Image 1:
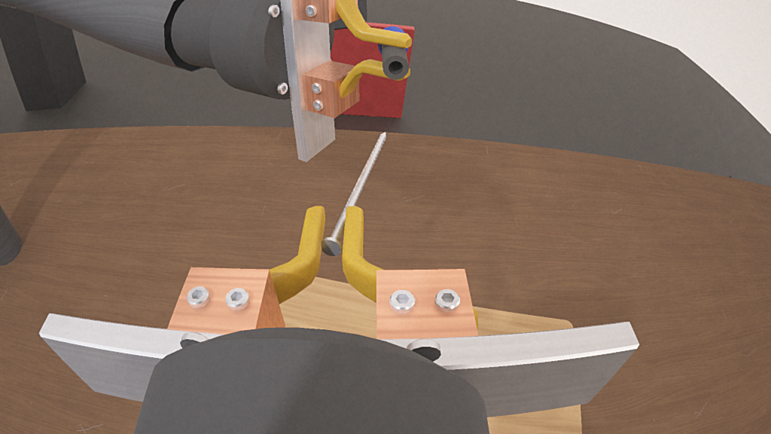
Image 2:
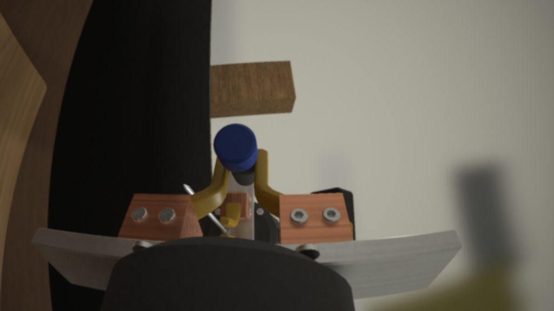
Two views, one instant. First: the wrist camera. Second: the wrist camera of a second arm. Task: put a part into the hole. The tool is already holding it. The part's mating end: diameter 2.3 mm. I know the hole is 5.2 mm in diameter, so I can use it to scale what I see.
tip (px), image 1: (385, 132)
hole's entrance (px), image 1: (395, 67)
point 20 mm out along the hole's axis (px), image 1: (398, 91)
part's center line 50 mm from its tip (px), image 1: (349, 207)
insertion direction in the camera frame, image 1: [-0.02, -0.68, 0.74]
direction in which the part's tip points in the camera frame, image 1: [0.19, -0.58, 0.79]
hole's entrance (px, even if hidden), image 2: (245, 174)
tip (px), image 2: (183, 184)
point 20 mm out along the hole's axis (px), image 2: (249, 186)
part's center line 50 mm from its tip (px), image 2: (217, 223)
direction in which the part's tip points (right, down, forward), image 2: [-0.10, -0.52, -0.85]
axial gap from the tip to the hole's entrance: 2.0 mm
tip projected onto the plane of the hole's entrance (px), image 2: (181, 183)
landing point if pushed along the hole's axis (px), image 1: (385, 130)
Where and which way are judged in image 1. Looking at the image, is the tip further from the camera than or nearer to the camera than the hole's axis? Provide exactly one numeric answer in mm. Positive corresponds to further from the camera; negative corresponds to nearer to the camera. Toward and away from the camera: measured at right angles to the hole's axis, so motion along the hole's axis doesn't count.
25.1
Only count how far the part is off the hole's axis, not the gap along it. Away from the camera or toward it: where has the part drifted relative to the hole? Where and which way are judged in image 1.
Away from it
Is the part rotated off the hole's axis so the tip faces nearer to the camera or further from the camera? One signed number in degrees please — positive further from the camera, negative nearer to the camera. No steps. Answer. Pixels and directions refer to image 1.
7
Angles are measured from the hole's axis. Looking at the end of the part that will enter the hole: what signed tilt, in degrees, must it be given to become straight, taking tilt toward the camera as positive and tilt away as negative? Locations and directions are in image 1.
7°
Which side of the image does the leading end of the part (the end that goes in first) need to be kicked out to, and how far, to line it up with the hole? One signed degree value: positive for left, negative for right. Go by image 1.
12°
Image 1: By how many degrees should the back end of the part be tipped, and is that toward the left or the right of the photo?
12°, toward the right.
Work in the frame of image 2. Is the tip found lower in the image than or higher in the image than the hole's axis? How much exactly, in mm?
lower, 3.9 mm
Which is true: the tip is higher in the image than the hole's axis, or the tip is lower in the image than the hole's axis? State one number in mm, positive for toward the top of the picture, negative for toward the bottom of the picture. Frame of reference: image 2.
-3.9
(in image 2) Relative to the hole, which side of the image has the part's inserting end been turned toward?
Left
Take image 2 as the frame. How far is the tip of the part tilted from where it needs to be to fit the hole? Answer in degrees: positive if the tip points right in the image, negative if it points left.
-6°
